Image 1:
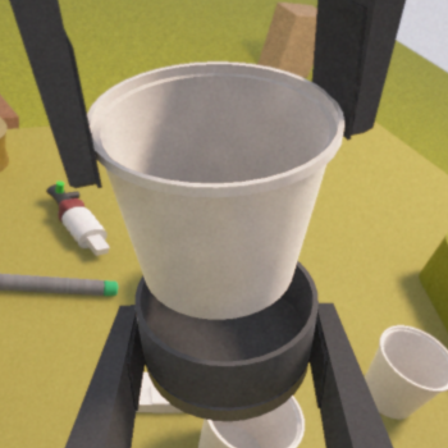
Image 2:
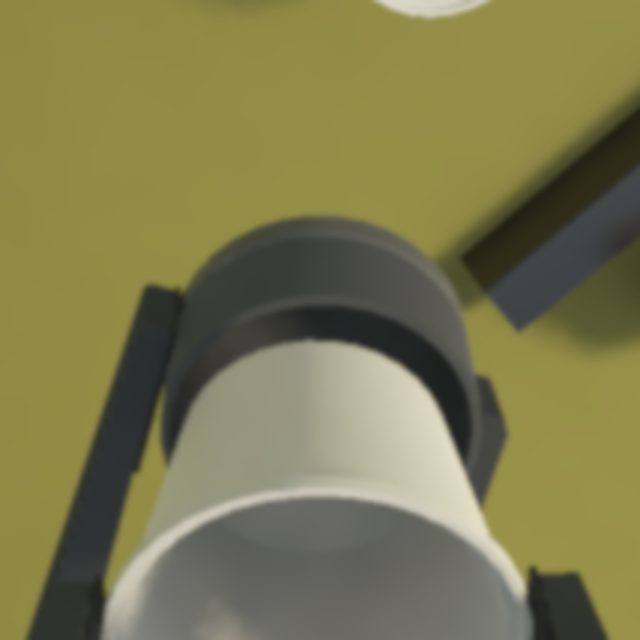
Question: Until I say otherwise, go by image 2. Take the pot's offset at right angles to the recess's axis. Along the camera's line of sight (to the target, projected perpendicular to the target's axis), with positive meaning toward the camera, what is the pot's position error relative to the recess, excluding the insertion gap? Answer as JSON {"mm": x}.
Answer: {"mm": 2.8}

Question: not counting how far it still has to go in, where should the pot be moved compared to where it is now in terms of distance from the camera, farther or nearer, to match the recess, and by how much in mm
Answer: farther, 2.8 mm

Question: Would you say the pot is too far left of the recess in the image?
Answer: Yes
